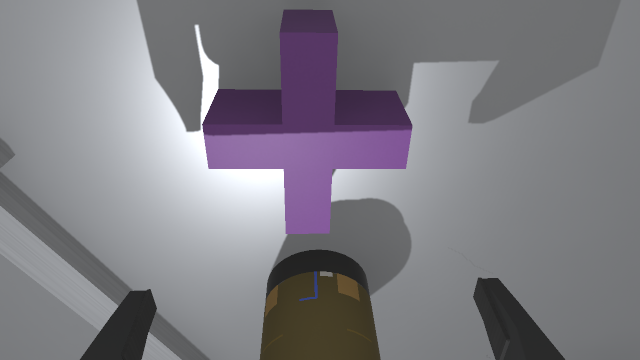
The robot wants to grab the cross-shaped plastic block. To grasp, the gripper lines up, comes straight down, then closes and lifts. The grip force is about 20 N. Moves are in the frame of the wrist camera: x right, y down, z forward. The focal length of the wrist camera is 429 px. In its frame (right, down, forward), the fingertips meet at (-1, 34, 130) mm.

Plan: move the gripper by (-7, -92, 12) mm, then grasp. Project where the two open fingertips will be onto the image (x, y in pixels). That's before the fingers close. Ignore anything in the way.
(145, 8) and (439, 1)

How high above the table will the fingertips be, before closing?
9 mm

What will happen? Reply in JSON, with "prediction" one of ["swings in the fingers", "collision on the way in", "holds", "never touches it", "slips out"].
{"prediction": "holds"}

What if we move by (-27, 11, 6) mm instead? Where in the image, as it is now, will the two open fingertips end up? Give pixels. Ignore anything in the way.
(76, 328) and (384, 317)

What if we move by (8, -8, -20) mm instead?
(156, 289) and (534, 275)

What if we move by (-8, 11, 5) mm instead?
(133, 329) and (442, 318)

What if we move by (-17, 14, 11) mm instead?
(116, 332) and (412, 321)

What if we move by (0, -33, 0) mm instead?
(154, 187) and (475, 177)

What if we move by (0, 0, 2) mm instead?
(157, 296) and (472, 285)
